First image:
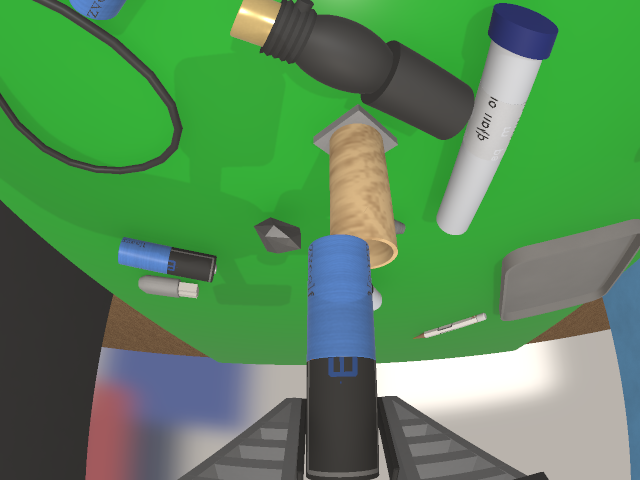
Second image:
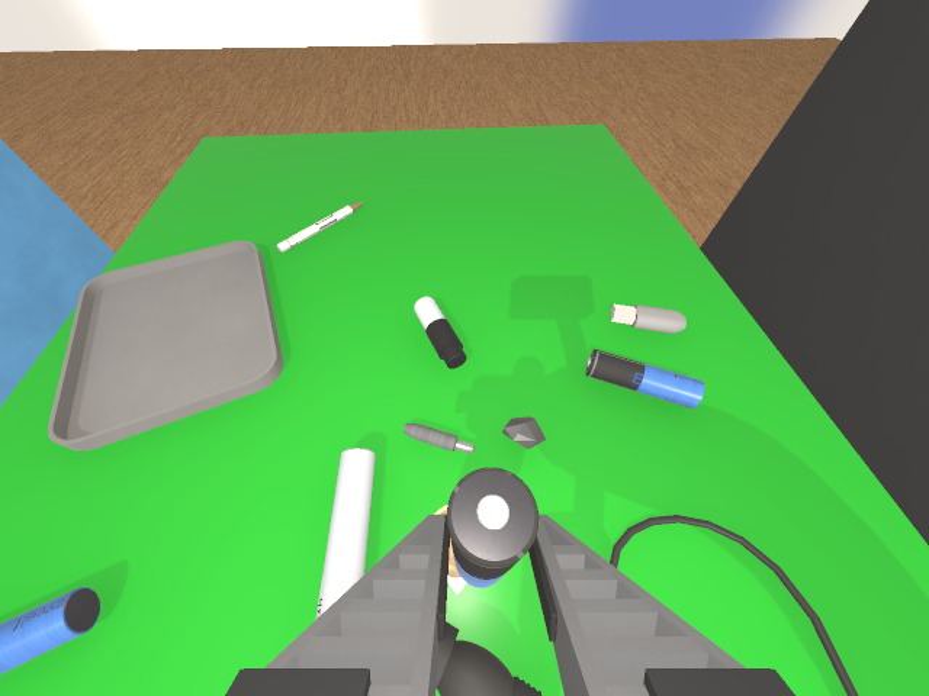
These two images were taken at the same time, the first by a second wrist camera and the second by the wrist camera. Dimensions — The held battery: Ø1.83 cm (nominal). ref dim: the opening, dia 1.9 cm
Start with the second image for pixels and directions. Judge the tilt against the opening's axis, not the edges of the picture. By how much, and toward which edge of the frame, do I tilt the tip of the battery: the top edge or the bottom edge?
2° toward the top edge
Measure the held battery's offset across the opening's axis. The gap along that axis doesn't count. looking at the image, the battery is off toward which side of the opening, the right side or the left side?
the right side
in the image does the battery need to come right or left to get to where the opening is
left
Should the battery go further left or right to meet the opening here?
left
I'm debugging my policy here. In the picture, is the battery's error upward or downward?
Downward
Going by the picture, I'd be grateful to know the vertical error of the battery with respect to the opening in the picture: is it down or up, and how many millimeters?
Down, 6.6 mm
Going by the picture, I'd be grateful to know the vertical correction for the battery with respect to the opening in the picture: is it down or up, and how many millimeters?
Up, 6.6 mm
